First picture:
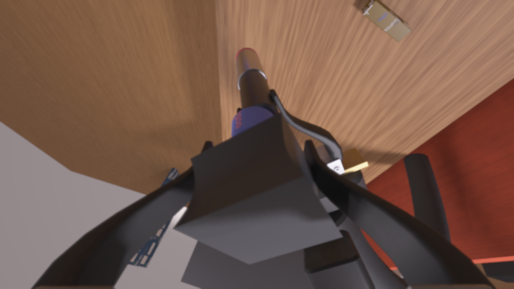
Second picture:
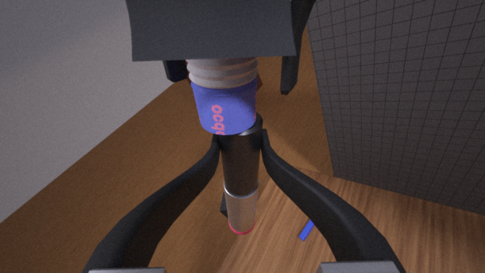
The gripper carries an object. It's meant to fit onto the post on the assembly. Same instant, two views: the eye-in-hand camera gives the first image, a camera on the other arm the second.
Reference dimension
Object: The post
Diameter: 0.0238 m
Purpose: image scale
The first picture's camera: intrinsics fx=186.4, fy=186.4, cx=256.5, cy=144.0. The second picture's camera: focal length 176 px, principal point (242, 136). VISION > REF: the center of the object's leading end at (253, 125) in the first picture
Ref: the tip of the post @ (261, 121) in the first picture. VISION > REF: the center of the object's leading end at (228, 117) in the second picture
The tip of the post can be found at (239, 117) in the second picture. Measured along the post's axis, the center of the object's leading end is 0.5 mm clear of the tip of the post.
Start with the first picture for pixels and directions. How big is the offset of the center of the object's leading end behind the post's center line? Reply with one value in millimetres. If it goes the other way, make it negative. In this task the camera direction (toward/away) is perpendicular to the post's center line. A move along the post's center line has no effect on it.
2.0

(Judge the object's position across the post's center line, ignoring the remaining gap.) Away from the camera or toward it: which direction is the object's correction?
Toward the camera.

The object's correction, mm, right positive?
5.5 mm

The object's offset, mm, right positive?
-5.5 mm

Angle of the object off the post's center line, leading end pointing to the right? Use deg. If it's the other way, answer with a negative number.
1

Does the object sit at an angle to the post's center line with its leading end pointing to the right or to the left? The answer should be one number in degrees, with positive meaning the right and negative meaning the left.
1

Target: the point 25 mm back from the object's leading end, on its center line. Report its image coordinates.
(257, 153)

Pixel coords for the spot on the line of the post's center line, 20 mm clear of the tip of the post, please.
(266, 141)

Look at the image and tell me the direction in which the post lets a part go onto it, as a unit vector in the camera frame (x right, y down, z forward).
[-0.12, -0.65, 0.75]

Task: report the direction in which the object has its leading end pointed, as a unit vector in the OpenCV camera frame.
[-0.09, -0.65, 0.75]

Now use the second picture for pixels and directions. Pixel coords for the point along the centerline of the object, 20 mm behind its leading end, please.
(224, 79)

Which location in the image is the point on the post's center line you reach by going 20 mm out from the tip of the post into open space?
(239, 80)

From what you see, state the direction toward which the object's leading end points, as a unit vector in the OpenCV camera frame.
[0.03, 0.75, 0.66]

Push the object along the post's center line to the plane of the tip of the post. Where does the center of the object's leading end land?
(228, 118)

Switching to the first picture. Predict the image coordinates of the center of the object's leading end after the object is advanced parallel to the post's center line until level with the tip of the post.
(253, 125)
